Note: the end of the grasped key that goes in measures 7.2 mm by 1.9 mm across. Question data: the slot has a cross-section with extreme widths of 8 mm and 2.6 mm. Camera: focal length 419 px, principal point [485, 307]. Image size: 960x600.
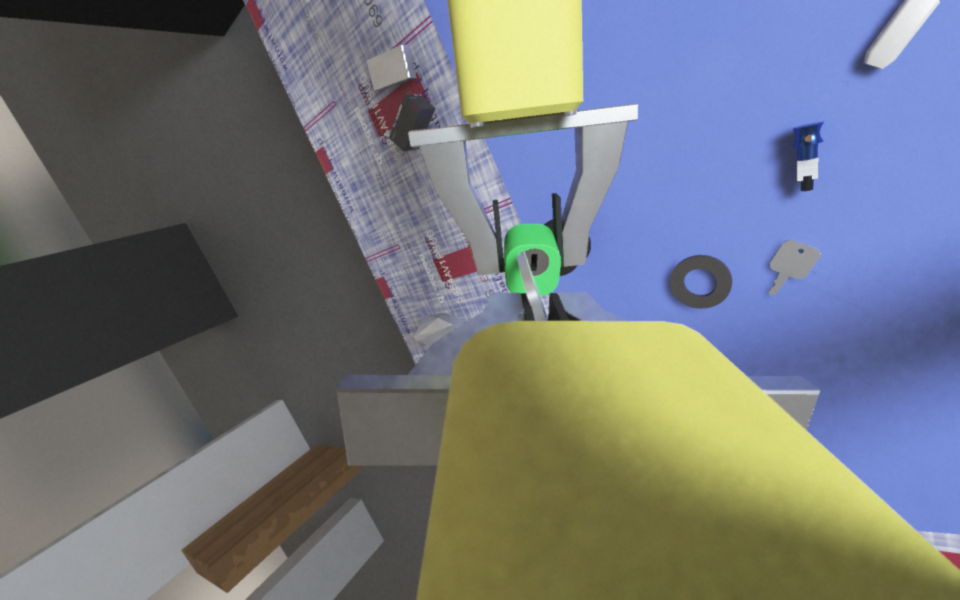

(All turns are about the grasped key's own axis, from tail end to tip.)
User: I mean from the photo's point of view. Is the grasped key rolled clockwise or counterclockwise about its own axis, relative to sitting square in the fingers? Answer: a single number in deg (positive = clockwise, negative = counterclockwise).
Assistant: -21
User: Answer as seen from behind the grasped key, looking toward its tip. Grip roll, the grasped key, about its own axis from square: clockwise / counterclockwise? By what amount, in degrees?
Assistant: 21 degrees counterclockwise
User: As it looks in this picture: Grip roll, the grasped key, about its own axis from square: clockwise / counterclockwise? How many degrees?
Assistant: 21 degrees counterclockwise
